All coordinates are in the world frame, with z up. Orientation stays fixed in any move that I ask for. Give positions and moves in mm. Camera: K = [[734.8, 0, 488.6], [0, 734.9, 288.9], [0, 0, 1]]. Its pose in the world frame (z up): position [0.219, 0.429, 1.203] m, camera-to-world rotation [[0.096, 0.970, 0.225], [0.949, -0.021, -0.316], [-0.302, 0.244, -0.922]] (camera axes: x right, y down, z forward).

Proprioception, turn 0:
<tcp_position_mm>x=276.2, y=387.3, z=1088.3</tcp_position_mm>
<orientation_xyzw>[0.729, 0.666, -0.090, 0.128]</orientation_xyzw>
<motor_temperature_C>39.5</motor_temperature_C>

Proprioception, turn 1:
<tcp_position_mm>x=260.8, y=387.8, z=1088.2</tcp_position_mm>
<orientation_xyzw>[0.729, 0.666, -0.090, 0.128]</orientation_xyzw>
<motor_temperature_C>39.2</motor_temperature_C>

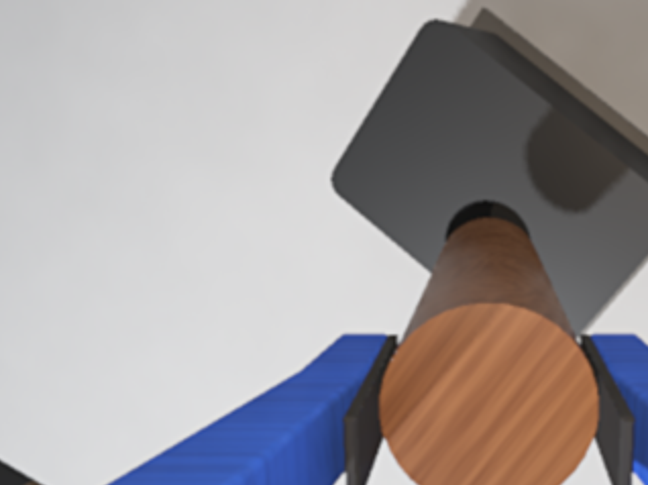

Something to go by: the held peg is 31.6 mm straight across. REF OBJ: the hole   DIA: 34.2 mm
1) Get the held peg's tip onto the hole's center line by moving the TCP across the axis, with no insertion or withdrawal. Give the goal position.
x=261.1, y=373.7, z=1088.2
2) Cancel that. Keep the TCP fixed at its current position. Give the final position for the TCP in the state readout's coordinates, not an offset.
x=260.8, y=387.8, z=1088.2
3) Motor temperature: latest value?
39.2 C
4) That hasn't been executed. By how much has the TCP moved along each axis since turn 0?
x=-15.4, y=0.5, z=-0.1
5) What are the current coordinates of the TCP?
x=260.8, y=387.8, z=1088.2
